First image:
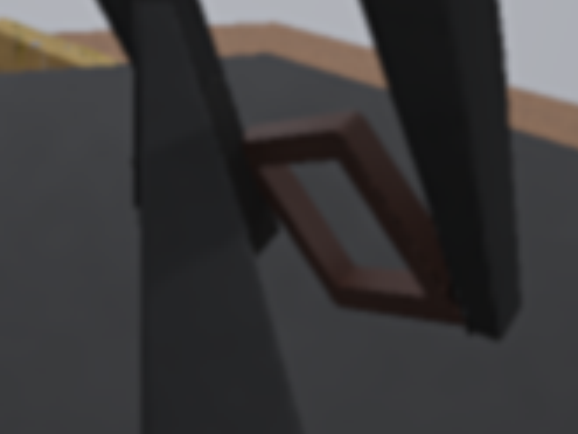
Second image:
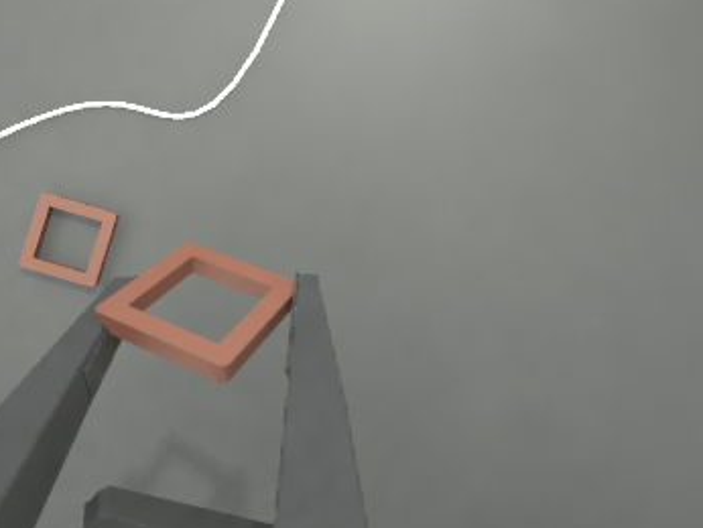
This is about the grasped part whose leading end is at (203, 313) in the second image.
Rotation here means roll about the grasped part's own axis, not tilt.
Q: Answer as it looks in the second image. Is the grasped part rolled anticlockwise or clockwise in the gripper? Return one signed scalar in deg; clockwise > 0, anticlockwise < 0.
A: 24

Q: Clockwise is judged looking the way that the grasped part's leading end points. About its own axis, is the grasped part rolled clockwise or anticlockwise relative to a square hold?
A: clockwise

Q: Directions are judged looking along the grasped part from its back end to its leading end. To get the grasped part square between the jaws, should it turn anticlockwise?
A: yes
